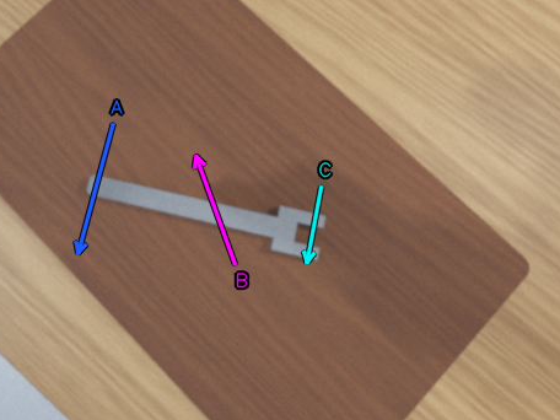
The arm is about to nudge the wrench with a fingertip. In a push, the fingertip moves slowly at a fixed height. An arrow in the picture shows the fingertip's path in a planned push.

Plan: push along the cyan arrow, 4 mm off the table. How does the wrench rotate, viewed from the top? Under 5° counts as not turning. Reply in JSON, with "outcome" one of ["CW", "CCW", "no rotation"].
{"outcome": "CW"}
